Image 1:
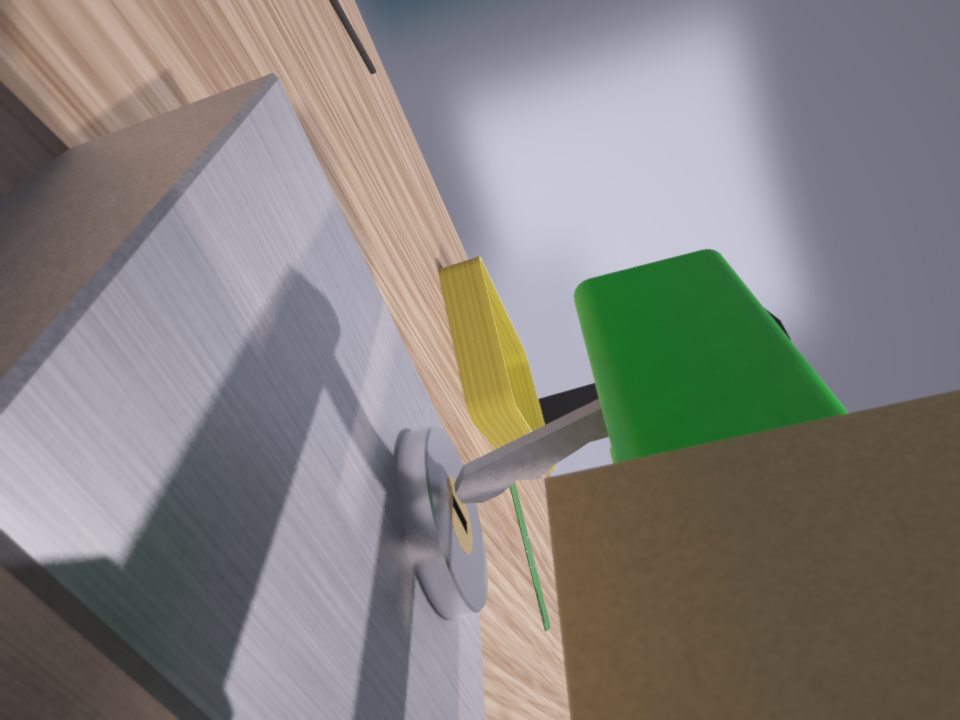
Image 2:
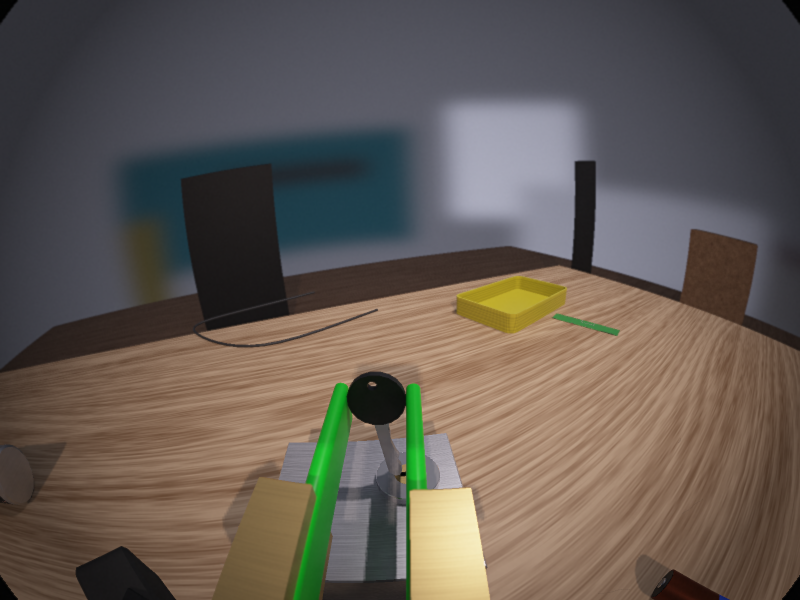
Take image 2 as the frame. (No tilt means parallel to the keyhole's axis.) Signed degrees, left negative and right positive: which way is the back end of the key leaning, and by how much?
-8°
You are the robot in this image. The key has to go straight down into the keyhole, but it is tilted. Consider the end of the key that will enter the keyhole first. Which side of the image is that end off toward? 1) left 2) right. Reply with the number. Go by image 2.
2
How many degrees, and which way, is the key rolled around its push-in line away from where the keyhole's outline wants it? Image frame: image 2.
6° clockwise.
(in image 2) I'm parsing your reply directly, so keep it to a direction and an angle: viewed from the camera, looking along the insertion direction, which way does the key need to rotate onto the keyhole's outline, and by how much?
counterclockwise 6°
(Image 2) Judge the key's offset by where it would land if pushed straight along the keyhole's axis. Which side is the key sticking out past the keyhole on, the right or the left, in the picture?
left
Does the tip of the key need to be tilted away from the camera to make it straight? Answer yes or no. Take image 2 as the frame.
yes
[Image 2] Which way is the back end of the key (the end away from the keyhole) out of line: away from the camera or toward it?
Away from the camera
